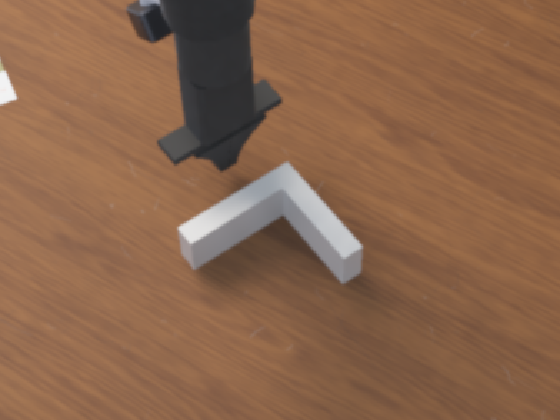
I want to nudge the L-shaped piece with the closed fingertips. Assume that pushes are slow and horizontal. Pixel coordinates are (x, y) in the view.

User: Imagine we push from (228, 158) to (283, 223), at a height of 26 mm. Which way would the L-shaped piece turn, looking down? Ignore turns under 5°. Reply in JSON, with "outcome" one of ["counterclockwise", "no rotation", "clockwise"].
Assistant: {"outcome": "no rotation"}
